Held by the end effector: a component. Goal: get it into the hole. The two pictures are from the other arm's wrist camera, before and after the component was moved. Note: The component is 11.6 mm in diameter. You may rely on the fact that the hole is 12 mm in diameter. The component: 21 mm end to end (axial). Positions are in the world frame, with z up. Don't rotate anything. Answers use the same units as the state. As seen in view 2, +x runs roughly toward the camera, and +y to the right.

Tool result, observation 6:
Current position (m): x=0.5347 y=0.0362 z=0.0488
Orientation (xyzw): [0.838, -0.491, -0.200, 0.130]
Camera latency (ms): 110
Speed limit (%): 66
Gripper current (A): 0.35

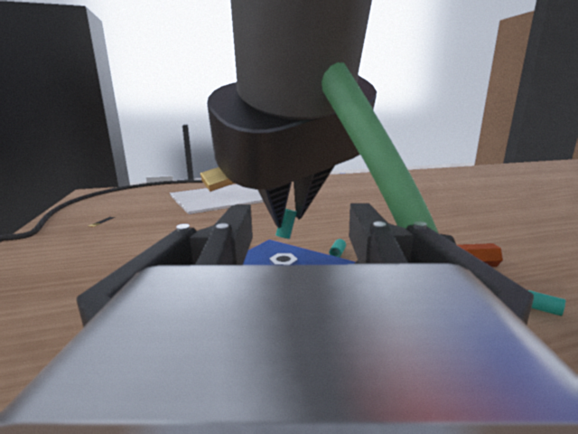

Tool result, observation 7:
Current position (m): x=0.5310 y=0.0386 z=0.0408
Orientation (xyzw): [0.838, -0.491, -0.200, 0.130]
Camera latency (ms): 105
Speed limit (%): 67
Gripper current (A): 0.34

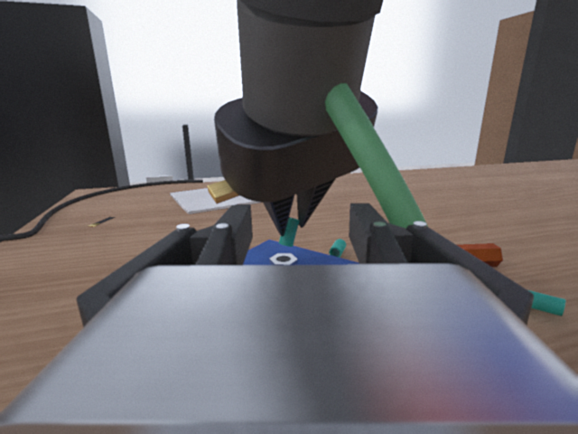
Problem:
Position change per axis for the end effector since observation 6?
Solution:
x=-0.0037 y=0.0024 z=-0.0080
